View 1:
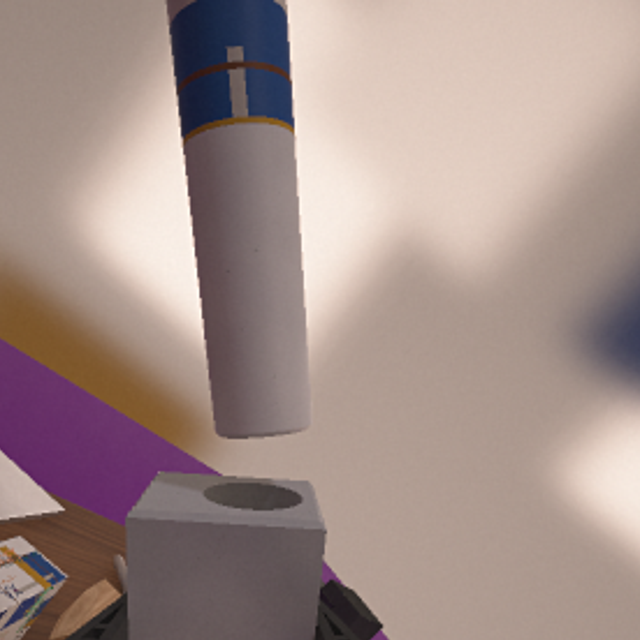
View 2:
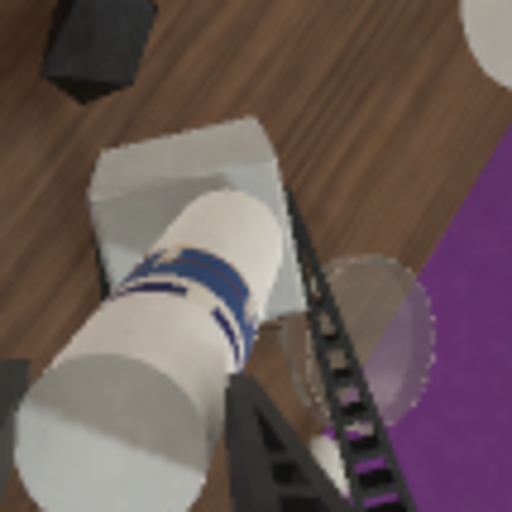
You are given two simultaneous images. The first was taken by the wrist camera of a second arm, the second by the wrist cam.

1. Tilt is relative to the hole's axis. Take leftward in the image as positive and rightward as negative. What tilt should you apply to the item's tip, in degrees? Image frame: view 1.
9°
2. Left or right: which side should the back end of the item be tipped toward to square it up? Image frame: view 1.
Right
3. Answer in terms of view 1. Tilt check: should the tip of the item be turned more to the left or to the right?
left
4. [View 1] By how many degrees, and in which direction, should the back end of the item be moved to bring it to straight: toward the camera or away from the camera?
3°, toward the camera
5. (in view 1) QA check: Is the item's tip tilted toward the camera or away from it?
The tip is tilted 3° toward the camera.
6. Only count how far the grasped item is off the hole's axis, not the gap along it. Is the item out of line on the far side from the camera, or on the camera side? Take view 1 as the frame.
On the far side from the camera, 4.6 mm.
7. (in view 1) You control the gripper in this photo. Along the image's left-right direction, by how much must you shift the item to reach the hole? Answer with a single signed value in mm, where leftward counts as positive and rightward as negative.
+1.5 mm
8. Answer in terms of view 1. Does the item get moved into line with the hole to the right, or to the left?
left
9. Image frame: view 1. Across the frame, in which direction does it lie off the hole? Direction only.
right
